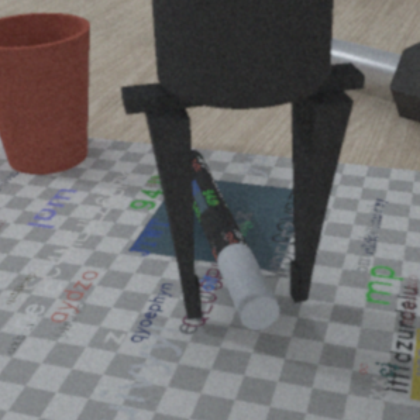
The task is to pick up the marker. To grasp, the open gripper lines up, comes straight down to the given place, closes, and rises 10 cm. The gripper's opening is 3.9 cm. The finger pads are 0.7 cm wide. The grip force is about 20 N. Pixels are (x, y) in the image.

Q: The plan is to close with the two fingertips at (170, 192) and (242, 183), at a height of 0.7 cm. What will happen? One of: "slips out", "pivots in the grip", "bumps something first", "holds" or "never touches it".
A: holds
